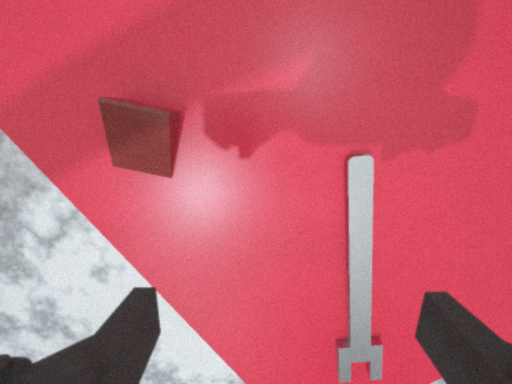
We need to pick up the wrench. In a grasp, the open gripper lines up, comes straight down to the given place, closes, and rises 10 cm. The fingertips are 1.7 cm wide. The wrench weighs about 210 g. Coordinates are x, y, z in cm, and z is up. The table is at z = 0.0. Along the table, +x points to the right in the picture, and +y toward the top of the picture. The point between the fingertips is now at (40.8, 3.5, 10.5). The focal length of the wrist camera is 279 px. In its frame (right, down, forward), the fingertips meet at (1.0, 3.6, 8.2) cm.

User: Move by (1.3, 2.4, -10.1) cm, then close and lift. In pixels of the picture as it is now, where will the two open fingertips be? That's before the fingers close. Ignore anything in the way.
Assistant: (231, 162) and (357, 164)

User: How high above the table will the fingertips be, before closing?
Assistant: 0.4 cm

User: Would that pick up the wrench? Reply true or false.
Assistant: false

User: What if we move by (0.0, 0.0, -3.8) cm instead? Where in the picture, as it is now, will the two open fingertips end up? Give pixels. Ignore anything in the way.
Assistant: (188, 248) and (370, 250)

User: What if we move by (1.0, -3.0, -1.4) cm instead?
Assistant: (206, 350) and (411, 353)

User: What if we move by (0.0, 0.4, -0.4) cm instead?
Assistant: (162, 291) and (413, 294)

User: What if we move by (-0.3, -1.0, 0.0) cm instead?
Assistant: (152, 337) and (404, 341)

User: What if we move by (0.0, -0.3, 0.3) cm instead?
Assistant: (156, 325) and (423, 329)

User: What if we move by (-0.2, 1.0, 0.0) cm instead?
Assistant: (149, 283) and (419, 287)
